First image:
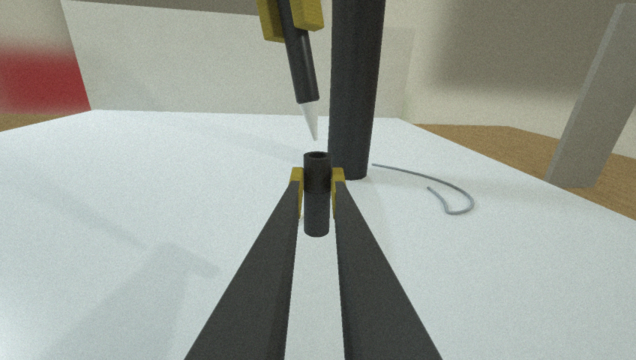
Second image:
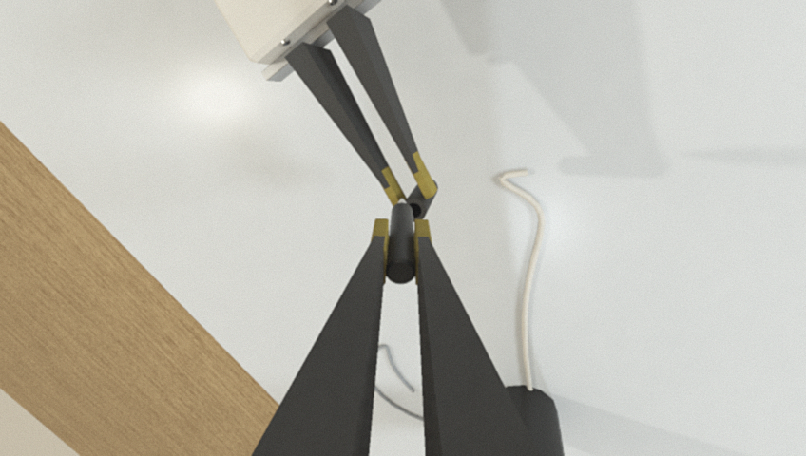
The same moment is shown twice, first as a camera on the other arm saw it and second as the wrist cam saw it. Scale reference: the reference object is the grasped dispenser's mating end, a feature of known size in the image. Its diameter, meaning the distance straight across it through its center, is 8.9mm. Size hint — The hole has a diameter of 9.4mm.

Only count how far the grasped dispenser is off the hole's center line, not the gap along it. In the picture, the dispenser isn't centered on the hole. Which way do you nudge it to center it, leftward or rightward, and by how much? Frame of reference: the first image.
Rightward, 1.2 mm
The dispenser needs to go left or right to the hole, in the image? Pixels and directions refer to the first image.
Right
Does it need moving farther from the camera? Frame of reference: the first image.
Yes.
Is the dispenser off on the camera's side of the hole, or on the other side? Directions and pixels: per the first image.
the camera's side
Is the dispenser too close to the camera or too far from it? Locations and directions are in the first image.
Too close
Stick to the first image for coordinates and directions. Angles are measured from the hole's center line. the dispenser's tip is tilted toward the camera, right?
yes
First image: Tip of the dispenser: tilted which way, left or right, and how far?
11° to the right
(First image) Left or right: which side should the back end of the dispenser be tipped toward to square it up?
Right
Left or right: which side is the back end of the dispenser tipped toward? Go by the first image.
Left
